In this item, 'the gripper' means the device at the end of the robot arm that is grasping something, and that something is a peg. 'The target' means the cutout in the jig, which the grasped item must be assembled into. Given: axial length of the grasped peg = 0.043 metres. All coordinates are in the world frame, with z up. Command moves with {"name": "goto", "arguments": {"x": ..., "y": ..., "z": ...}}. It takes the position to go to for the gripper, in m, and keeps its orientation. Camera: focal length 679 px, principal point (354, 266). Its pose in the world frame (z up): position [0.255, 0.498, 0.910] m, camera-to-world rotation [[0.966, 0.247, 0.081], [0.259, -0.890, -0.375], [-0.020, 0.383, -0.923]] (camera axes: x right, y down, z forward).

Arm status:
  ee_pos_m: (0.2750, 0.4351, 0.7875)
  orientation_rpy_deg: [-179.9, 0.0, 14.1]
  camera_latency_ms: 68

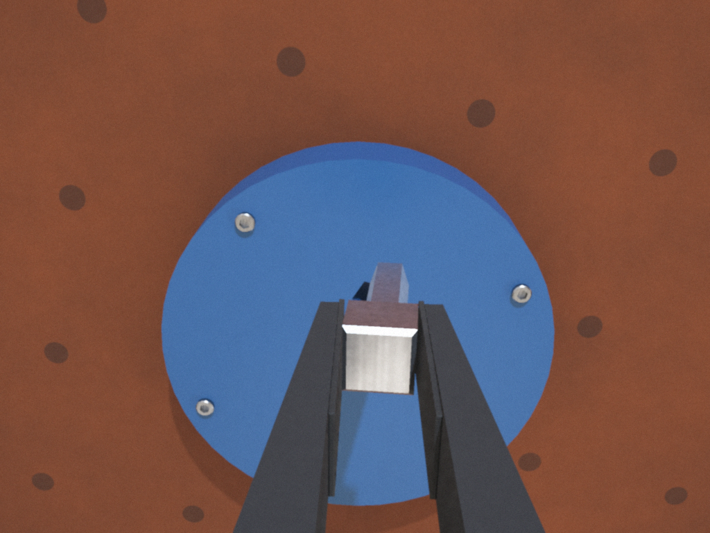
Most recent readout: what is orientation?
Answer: [-179.9, 0.0, 14.1]

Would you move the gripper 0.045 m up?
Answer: {"name": "goto", "arguments": {"x": 0.2750, "y": 0.4351, "z": 0.8325}}

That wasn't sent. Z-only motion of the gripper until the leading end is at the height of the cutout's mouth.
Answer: {"name": "goto", "arguments": {"x": 0.2750, "y": 0.4351, "z": 0.7542}}
